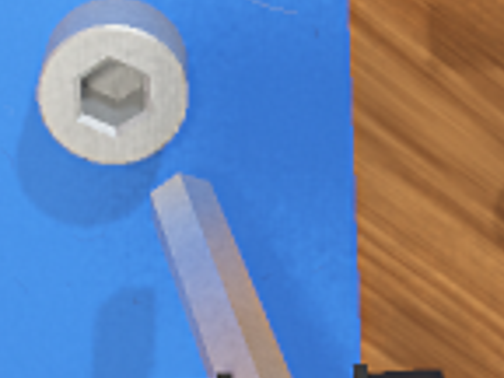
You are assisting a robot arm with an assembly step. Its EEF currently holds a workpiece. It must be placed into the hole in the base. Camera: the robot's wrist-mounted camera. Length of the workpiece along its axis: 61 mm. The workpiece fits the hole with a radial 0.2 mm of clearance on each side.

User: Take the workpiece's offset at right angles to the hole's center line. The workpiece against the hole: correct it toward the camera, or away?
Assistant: toward the camera

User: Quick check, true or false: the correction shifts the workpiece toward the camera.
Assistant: True

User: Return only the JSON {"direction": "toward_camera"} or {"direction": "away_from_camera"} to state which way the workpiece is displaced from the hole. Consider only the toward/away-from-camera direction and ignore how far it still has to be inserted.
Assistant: {"direction": "away_from_camera"}

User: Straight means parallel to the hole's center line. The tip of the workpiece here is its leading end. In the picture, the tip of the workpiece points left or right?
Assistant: left

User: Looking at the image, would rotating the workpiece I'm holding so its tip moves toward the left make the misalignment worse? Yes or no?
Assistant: Yes

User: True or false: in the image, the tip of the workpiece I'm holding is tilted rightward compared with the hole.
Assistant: False

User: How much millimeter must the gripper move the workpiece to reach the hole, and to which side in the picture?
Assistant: 8 mm to the left

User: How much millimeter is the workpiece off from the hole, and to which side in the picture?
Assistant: 8 mm to the right

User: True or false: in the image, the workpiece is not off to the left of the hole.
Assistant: True

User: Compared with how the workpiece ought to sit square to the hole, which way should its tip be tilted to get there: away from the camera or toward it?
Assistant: Away from the camera
